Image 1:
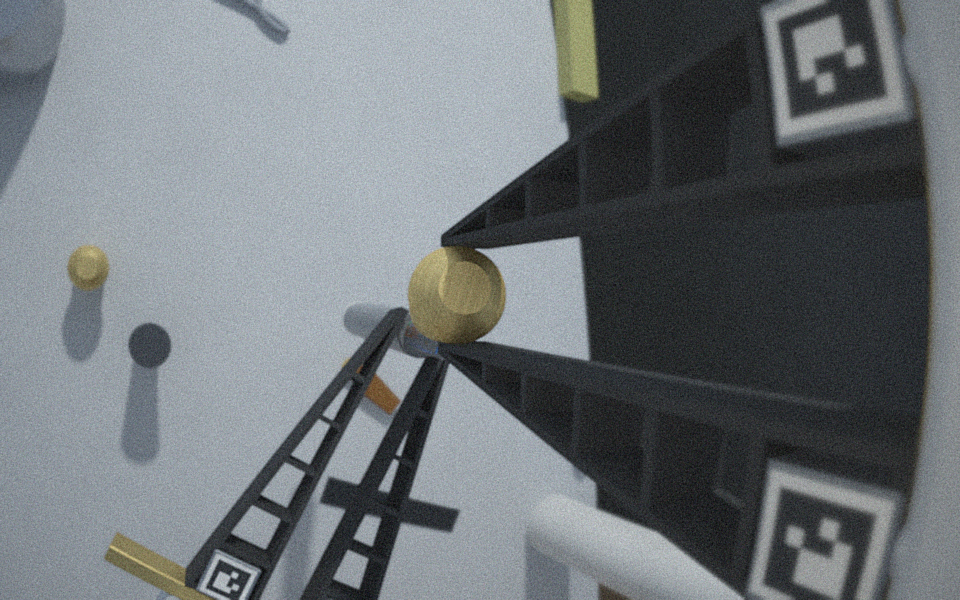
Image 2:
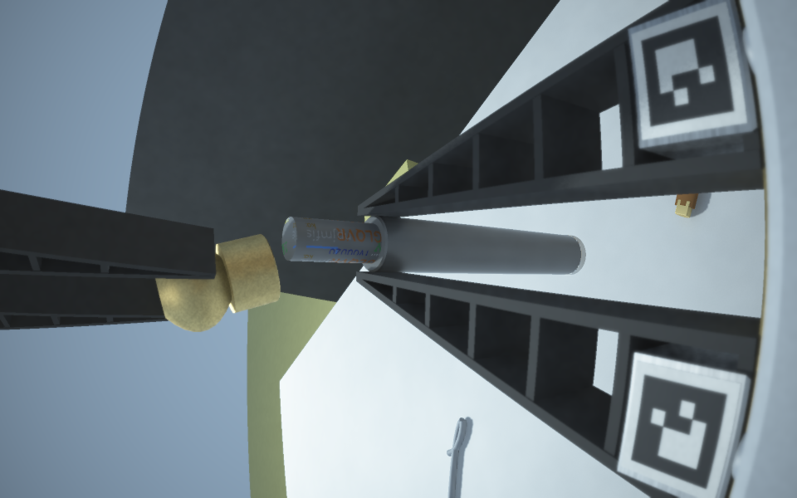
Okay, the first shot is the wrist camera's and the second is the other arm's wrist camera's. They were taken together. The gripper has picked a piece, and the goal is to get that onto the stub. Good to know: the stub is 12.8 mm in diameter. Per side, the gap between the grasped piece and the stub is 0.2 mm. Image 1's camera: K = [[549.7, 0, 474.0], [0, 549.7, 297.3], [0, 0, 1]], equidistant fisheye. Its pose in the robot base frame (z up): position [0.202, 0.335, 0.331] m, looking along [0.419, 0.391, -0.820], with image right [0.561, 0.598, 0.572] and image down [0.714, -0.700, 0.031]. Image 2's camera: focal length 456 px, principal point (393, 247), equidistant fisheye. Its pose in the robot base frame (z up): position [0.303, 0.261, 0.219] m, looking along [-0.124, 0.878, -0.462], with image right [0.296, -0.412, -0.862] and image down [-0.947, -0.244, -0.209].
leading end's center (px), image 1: (442, 307)
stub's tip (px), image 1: (450, 340)
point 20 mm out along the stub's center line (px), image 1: (476, 346)
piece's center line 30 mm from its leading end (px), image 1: (461, 290)
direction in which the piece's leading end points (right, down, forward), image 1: [-0.22, 0.16, 0.96]
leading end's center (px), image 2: (268, 267)
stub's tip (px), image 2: (289, 238)
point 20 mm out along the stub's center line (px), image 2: (221, 234)
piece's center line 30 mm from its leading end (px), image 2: (172, 292)
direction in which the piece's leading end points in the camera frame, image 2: [0.85, -0.22, 0.49]
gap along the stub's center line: 4 mm
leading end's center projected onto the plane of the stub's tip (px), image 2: (280, 268)
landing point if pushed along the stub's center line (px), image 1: (438, 307)

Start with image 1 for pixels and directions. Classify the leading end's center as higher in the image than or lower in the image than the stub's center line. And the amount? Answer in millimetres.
higher, 10 mm

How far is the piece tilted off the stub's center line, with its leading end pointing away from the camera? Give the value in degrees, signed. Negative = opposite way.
13

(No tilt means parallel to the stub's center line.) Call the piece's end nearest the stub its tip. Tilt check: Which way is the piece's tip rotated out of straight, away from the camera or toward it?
The tip is rotated 13° away from the camera.

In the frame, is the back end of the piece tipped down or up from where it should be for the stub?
up

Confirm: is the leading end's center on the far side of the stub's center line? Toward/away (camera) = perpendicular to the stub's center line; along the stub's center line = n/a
no
